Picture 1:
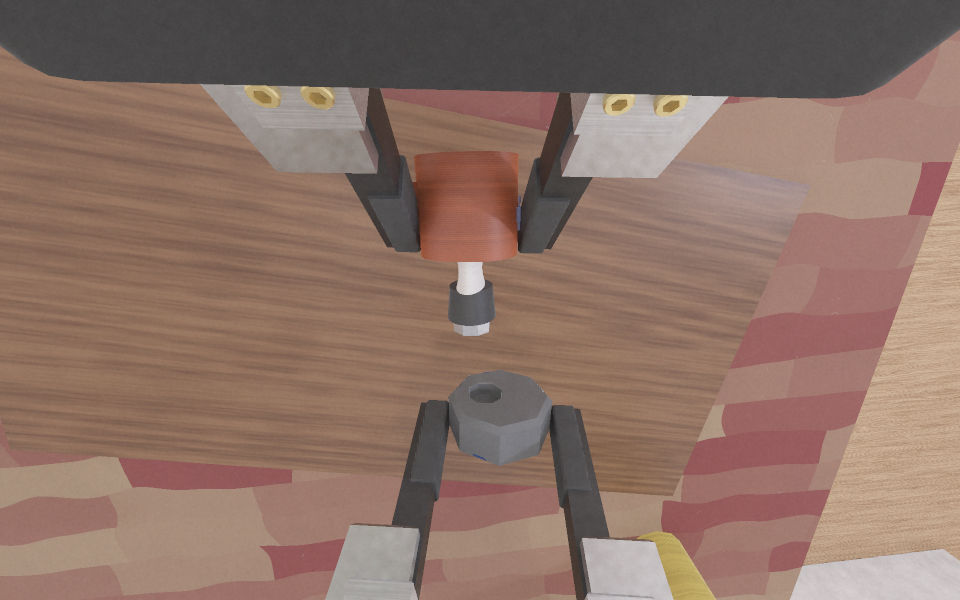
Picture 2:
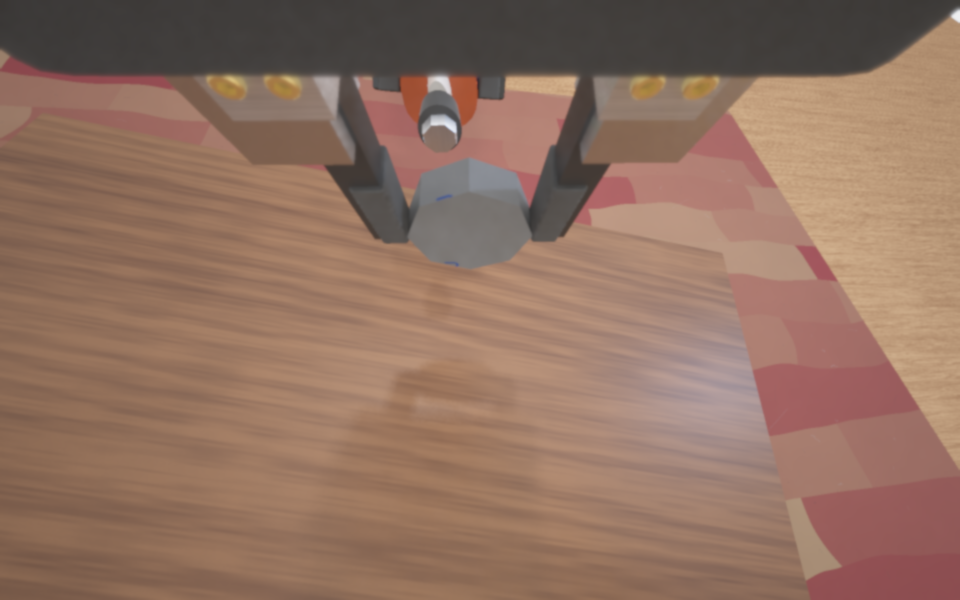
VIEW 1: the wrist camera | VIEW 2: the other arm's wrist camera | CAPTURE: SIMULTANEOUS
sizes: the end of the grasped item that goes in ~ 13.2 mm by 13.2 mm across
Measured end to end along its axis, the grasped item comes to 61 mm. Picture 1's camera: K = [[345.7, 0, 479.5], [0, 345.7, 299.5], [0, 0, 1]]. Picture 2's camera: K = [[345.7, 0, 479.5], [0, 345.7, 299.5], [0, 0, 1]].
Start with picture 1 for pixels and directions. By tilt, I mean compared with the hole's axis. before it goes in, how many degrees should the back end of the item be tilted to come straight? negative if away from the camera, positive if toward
+3°

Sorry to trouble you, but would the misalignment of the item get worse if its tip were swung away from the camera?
No

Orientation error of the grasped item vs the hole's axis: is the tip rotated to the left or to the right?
Right

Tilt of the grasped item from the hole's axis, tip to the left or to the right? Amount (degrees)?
Right, 2°

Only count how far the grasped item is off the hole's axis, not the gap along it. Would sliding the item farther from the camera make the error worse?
No

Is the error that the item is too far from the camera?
No
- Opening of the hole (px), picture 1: (485, 392)
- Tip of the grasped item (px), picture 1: (472, 329)
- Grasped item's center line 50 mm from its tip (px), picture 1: (468, 191)
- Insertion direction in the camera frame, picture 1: [-0.01, 0.94, 0.35]
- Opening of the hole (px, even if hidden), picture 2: (452, 203)
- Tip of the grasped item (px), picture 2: (439, 139)
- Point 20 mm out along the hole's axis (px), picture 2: (453, 164)
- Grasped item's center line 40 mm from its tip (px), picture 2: (439, 81)
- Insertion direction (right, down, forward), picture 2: [0.03, 0.90, -0.44]
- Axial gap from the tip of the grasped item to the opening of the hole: 30.3 mm
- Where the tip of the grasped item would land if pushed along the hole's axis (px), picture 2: (437, 197)
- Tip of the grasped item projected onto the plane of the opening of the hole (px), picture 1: (472, 396)

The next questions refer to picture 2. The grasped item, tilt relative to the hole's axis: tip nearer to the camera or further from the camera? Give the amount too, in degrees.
Nearer, 3°

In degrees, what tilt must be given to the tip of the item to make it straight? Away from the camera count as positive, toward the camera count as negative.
+3°
